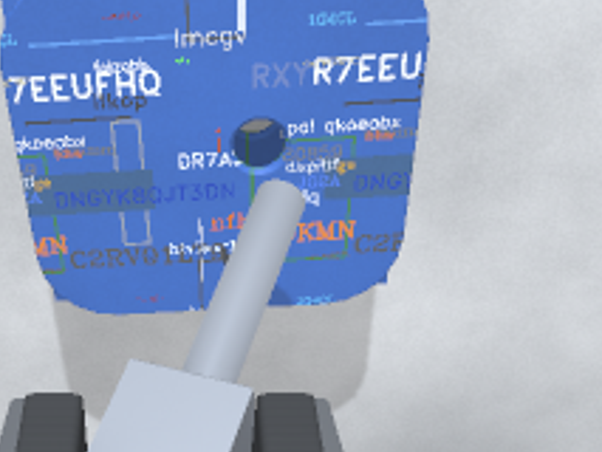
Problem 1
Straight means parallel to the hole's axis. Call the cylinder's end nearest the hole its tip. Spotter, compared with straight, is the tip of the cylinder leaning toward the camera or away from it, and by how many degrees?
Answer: Toward the camera, 13°

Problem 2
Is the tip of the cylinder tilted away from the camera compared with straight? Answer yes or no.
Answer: no

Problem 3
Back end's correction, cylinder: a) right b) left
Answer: a

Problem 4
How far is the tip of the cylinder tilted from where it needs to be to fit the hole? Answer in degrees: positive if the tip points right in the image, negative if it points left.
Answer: +24°

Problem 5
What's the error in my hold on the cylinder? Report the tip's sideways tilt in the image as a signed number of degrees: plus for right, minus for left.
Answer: 24°

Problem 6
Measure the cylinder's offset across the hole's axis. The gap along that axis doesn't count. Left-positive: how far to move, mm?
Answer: 2.4 mm

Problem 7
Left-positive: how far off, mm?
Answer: -2.4 mm

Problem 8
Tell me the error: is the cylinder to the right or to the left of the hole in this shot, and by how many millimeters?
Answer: To the right, 2.4 millimeters

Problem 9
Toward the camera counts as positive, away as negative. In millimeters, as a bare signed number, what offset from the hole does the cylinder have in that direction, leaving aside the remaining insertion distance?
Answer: -4.2

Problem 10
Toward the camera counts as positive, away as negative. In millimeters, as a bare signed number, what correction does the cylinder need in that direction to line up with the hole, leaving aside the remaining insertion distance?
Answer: 4.2
